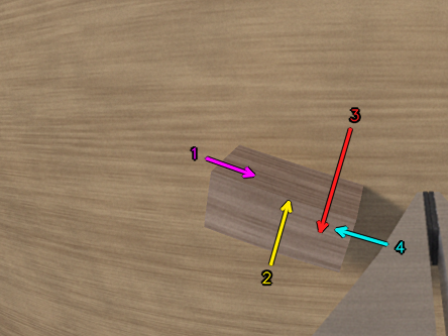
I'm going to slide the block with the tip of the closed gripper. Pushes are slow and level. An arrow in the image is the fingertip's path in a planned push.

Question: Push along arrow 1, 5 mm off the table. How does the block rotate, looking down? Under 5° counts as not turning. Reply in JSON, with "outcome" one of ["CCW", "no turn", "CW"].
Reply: {"outcome": "no turn"}
